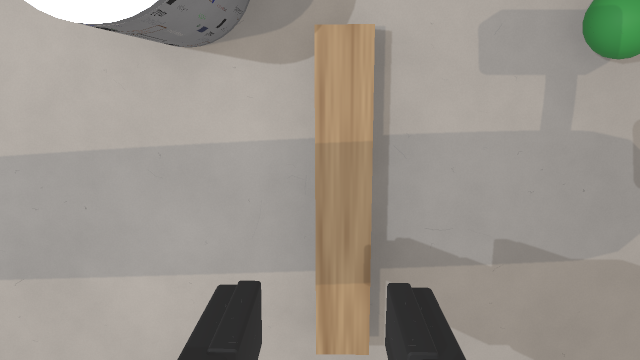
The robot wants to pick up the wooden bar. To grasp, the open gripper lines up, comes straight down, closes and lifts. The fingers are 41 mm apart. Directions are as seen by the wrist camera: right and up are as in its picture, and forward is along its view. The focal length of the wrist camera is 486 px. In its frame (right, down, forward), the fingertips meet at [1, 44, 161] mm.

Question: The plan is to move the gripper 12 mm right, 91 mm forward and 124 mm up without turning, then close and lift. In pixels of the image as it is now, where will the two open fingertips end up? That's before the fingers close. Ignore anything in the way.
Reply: [305, 25] and [385, 26]

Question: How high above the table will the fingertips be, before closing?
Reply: 13 mm

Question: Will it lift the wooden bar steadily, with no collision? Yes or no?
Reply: Yes

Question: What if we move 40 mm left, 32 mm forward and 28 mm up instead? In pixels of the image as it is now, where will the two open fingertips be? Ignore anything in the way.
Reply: [171, 221] and [274, 222]

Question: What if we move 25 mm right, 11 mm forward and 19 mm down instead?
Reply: [336, 357] and [453, 359]
